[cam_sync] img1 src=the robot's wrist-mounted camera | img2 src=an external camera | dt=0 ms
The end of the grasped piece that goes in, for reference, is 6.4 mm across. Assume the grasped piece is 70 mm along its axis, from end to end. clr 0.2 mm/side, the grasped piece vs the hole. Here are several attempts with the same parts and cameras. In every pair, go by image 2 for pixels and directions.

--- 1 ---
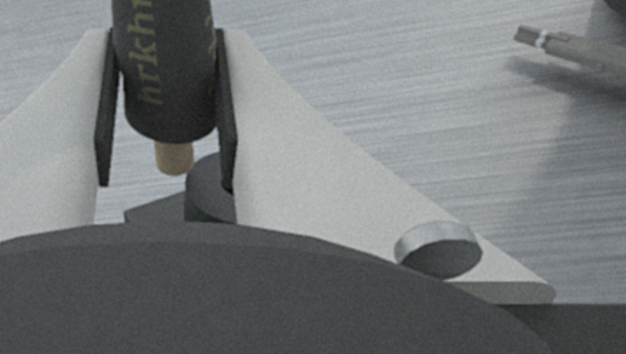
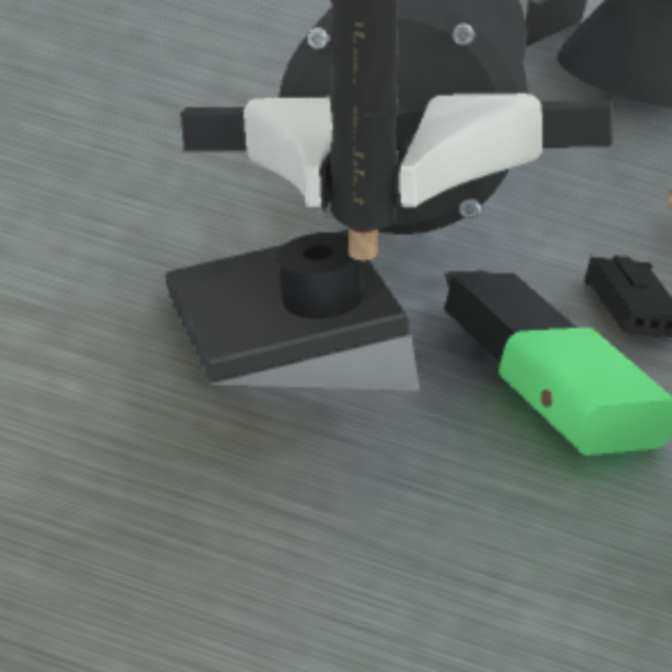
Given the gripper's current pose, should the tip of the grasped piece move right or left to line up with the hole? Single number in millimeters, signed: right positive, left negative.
-10
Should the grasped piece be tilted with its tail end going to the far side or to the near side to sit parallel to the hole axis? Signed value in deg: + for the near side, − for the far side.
0

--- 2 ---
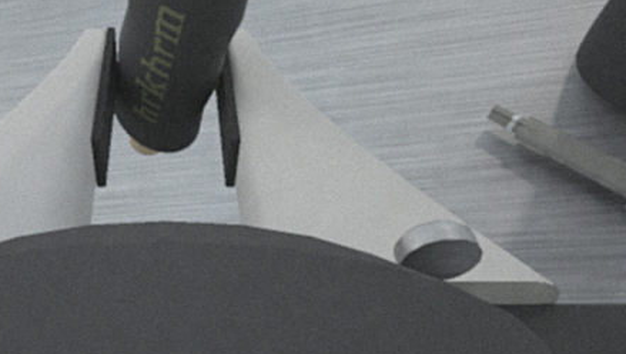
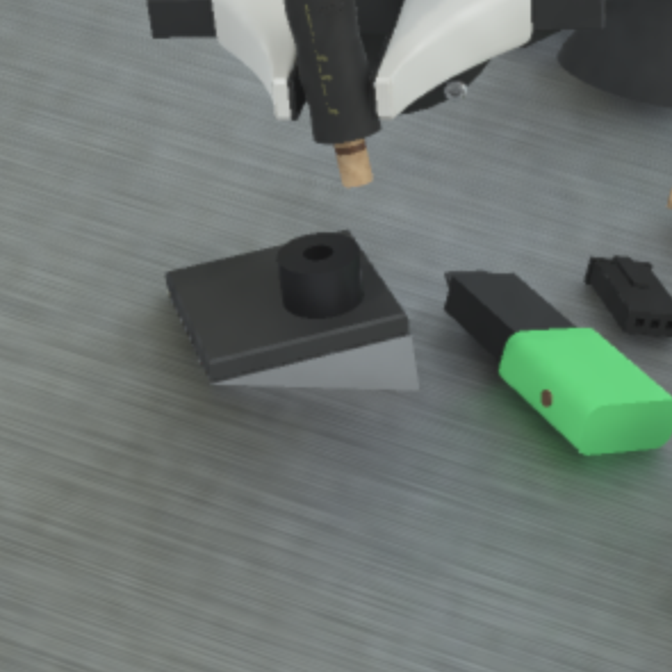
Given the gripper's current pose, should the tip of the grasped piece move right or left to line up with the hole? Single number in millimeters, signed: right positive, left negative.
-10
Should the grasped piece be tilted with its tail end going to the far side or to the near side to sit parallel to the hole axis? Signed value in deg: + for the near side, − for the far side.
14
